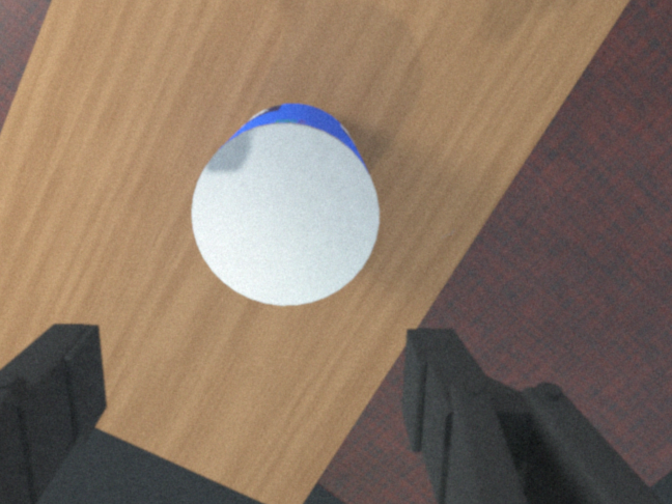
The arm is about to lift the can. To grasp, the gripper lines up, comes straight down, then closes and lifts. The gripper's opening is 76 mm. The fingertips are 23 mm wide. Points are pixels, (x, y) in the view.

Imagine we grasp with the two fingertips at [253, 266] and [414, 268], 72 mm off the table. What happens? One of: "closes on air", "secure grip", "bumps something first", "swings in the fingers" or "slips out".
bumps something first
